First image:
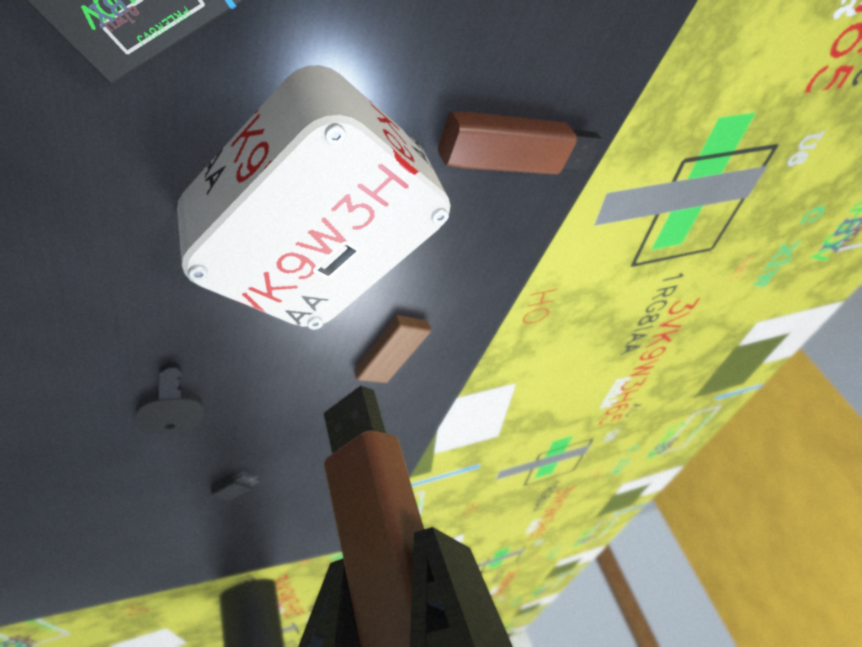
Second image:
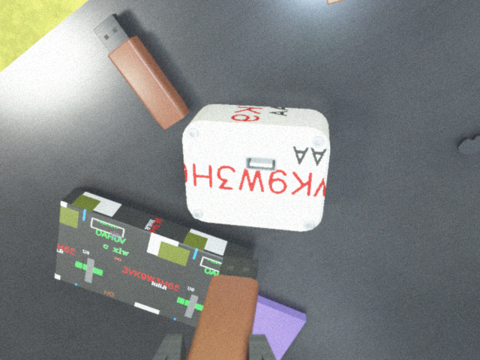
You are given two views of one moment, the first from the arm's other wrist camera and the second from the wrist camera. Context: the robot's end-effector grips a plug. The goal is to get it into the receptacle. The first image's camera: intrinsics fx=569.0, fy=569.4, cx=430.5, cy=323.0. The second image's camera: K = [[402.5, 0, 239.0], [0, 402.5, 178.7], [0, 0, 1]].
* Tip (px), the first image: (348, 401)
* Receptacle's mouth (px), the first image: (336, 260)
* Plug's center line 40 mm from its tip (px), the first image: (394, 586)
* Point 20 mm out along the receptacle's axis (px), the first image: (352, 312)
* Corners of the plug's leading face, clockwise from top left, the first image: (322, 412), (360, 384), (374, 389), (337, 416)
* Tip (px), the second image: (240, 262)
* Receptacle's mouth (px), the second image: (260, 164)
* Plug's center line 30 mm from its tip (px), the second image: (224, 334)
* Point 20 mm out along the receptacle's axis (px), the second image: (254, 186)
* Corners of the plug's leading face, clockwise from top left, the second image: (223, 255), (258, 259), (258, 269), (223, 265)
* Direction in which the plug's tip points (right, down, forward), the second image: [0.16, -0.48, 0.86]
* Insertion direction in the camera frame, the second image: [0.17, -0.47, 0.87]
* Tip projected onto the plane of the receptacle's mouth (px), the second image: (259, 188)
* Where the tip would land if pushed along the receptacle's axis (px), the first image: (305, 242)
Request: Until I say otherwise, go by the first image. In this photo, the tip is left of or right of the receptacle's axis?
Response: Left
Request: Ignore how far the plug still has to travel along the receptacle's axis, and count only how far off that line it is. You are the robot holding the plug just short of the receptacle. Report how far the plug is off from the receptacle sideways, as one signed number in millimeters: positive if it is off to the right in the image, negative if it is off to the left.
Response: -7.0 mm
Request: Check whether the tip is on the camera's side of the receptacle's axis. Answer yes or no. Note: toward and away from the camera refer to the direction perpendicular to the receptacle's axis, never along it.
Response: Yes
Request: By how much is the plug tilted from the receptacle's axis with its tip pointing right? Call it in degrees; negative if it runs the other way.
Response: 1
